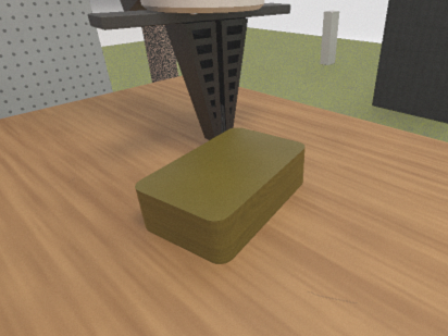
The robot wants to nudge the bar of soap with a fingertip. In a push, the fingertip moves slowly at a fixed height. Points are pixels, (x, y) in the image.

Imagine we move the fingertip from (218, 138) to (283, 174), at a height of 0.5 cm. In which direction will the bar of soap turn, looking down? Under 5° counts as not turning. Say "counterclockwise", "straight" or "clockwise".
clockwise
